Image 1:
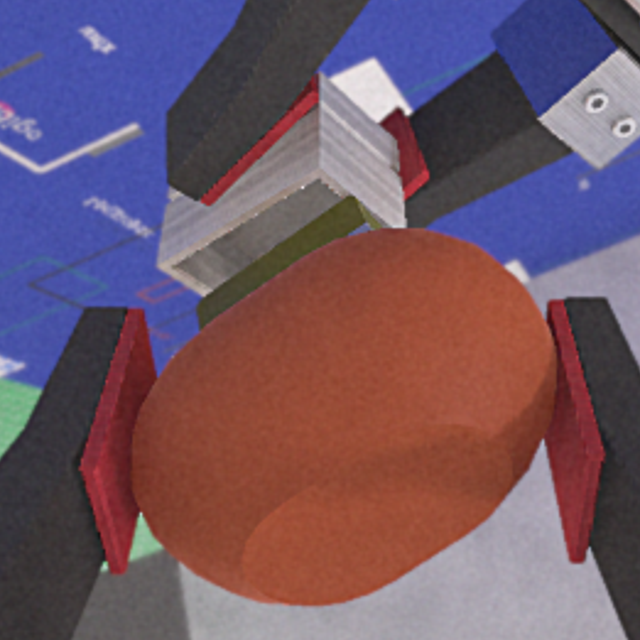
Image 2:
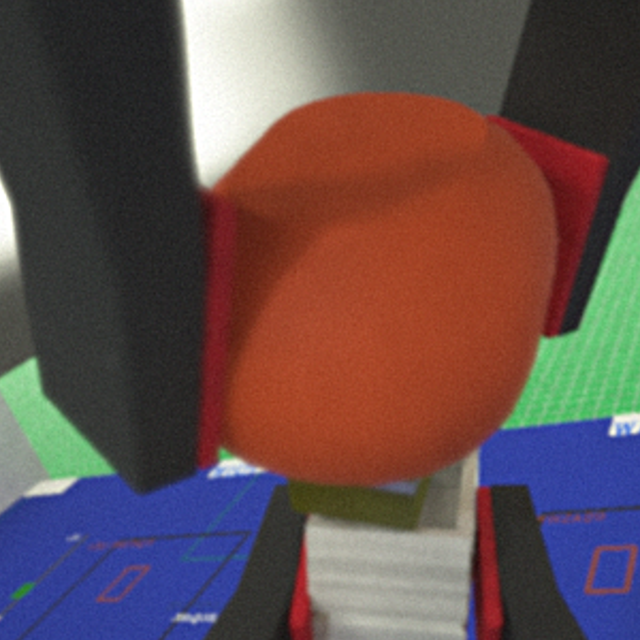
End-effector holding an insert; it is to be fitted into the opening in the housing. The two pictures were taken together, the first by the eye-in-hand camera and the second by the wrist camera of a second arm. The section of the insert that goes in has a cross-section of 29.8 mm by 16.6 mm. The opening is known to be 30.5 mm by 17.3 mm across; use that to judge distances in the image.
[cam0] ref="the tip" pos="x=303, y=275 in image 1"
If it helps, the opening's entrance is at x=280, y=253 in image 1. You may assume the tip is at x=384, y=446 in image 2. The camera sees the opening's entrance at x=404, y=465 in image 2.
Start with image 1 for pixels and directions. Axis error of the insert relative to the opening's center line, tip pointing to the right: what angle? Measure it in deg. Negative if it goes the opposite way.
-12

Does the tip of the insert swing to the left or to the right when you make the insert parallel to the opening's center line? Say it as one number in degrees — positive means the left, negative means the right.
-12

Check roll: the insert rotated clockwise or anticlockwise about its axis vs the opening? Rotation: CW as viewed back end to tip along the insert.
clockwise

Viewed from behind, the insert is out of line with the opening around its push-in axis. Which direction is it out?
Clockwise

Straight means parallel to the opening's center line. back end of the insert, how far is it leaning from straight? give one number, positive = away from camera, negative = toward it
-11°

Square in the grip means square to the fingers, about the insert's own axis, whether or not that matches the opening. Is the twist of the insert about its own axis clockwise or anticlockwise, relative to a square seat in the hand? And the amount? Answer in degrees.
32° anticlockwise
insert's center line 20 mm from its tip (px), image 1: x=332, y=367
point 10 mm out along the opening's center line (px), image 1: x=278, y=303
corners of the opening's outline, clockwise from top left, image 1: x=173, y=267, x=318, y=180, x=389, y=238, x=248, y=315
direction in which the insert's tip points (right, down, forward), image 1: [-0.27, -0.54, 0.80]
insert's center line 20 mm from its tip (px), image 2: x=376, y=334
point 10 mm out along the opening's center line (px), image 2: x=405, y=404
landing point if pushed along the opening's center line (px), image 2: x=384, y=473
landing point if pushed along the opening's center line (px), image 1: x=303, y=254

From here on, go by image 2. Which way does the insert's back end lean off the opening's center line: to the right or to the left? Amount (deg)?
3° left
